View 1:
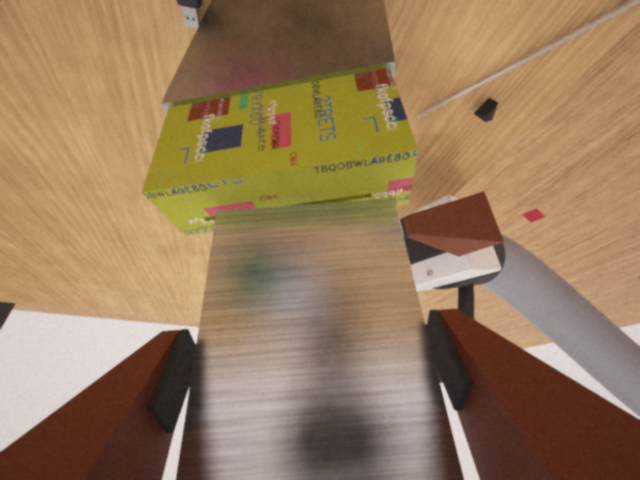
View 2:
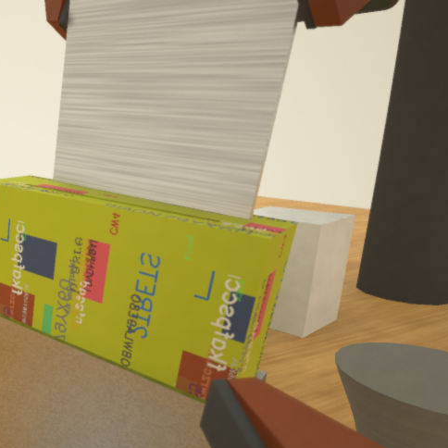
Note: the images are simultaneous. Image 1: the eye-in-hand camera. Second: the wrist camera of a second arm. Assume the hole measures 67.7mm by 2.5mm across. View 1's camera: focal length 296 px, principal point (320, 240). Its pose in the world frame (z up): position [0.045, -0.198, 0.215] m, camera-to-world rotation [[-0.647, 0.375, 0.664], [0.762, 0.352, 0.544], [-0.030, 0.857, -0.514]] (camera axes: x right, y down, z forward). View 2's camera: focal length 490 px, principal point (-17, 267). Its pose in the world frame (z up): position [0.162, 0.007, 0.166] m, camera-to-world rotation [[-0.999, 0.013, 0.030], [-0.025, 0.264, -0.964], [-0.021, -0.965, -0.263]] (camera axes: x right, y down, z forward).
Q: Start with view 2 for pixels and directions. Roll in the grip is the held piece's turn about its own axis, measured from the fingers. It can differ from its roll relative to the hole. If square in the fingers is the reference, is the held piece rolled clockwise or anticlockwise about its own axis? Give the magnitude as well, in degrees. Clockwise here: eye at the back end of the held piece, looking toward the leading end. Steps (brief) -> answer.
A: Across its leading end, its midline runs from (56, 181) to (247, 218)
Square in the fingers, that would run from (56, 181) to (247, 218)
So it's rolled about 0°
So: 0°
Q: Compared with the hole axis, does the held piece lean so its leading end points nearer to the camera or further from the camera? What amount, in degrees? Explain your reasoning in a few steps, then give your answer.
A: If it were straight, the held piece would be seen about 80° from end-on
It's seen about 81° from end-on
Its back end leans 81 - 80 = 1° further from the camera, so its leading end points nearer to the camera
So: 1° nearer
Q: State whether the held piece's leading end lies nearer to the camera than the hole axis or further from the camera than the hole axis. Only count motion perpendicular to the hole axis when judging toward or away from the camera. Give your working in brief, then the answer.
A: View 2: leading end at (137, 197), hole at (109, 200)
View 1: leading end at (305, 205), hole at (286, 207)
Let g be the gap along the axis, d the offset away from view 2's camera, and s the offset to the right in view 2
s ≈ 8.1 mm
In view 2 it looks 1.8 mm out along the axis: 0.98 g + 0.18 d = 1.8
In view 1 it looks 7.3 mm across the axis (right is positive): -0.64 d + 0.77 s = 7.3
Solving: g = 2.1 mm, d = -1.7 mm
So: Nearer
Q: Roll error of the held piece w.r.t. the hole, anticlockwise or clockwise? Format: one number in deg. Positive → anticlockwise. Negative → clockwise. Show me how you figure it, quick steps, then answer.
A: Across its leading end, its midline runs from (56, 181) to (247, 218)
Matched to the hole, that would run from (50, 181) to (251, 217)
So it's rolled about 6° clockwise
So: -6
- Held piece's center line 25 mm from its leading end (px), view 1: (307, 264)
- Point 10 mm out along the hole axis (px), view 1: (286, 228)
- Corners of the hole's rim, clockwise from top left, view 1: (203, 217), (371, 193), (371, 197), (206, 221)
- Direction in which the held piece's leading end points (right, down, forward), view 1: [-0.06, -0.85, 0.53]
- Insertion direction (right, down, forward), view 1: [-0.07, -0.85, 0.52]
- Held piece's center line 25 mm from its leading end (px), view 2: (150, 112)
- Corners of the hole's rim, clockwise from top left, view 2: (24, 184), (29, 184), (220, 220), (216, 222)
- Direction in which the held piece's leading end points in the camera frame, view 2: [-0.05, 0.95, 0.32]
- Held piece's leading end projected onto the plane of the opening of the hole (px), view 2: (136, 204)
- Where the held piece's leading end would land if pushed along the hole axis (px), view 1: (304, 201)
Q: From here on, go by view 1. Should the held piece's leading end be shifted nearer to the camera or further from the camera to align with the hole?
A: Further
